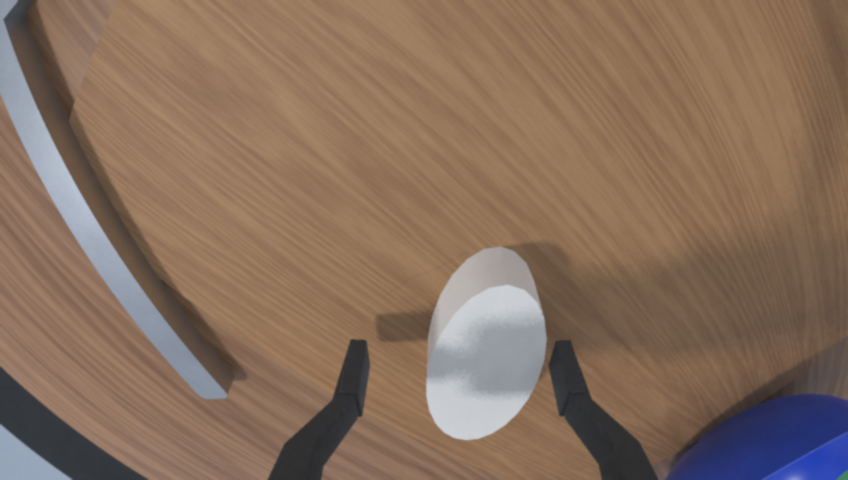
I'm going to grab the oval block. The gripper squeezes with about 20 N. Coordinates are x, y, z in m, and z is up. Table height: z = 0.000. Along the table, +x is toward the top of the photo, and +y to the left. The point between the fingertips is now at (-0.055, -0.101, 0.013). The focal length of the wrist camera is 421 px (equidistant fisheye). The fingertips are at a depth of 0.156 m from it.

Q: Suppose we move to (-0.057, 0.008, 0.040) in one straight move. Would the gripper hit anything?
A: Yes.
